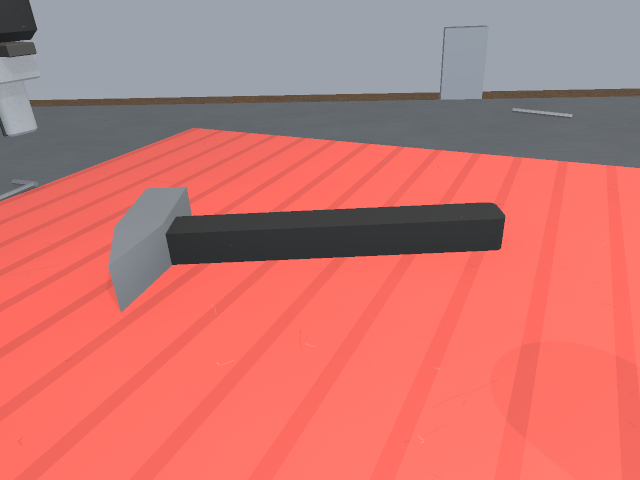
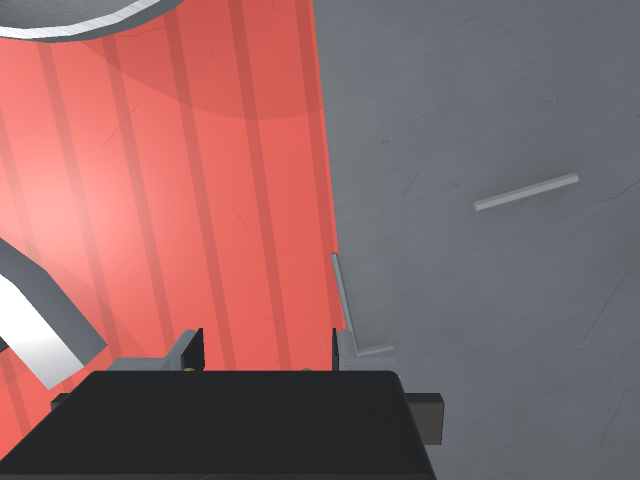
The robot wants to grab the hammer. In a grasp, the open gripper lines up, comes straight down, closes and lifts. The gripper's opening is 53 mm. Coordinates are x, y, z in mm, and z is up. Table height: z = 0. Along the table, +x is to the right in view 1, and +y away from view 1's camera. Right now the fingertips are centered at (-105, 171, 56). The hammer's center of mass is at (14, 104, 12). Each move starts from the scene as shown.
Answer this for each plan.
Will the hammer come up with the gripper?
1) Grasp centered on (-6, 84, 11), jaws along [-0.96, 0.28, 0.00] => Yes.
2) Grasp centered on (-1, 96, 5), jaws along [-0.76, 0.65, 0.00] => Yes.
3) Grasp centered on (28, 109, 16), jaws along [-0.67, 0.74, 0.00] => No.
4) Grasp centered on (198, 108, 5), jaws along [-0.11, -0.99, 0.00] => No.
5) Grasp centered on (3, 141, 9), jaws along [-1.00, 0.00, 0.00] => Yes.
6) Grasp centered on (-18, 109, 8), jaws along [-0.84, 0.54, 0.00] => No.
